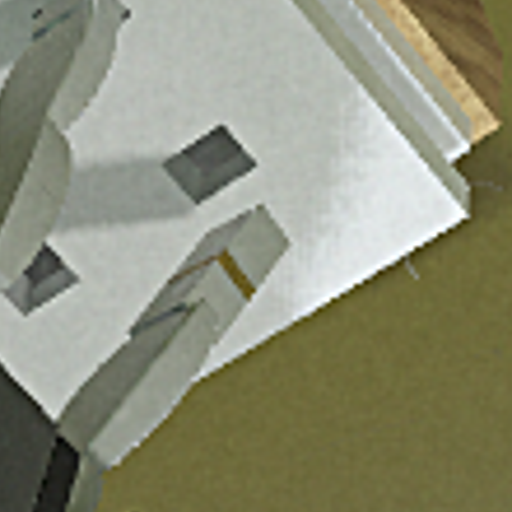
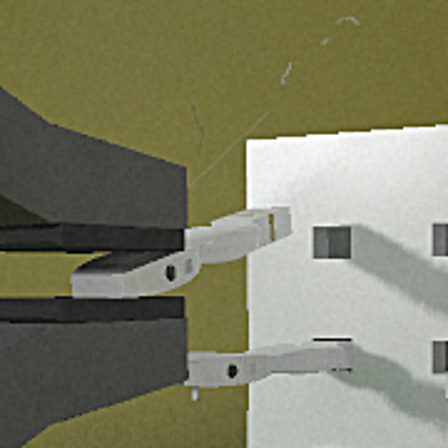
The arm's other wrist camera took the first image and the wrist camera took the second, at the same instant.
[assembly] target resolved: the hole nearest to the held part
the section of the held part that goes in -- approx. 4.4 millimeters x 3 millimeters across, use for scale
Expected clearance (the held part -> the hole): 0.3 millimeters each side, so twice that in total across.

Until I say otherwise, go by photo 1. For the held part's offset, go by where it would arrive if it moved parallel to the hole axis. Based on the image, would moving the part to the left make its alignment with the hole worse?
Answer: No

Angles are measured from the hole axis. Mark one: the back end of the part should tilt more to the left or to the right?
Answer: right

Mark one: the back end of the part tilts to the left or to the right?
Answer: left

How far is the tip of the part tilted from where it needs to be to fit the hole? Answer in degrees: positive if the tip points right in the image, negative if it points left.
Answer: +15°
